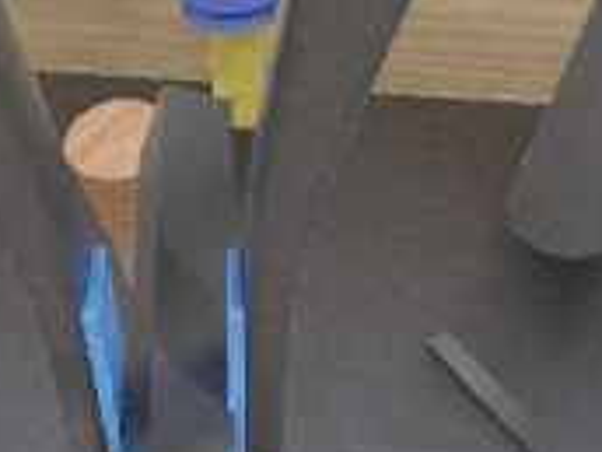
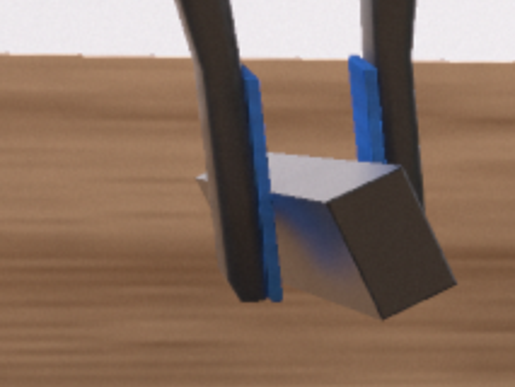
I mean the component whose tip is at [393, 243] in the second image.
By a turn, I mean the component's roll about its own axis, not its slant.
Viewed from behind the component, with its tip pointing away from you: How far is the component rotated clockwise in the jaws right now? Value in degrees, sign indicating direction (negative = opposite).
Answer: 19
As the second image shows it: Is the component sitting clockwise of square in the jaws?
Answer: No
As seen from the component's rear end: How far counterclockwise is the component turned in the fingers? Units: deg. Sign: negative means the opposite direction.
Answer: -19
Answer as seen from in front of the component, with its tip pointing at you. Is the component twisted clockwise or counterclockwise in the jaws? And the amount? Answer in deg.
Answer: 19 degrees counterclockwise
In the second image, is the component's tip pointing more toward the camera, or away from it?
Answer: Toward
